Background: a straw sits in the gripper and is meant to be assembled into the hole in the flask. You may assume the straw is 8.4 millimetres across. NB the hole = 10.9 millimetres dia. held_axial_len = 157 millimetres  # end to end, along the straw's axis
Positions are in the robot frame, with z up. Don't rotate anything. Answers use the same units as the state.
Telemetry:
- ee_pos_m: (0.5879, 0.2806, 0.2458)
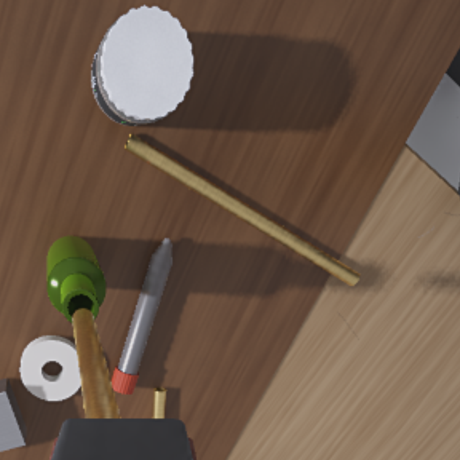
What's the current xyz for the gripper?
(0.5879, 0.2806, 0.2458)
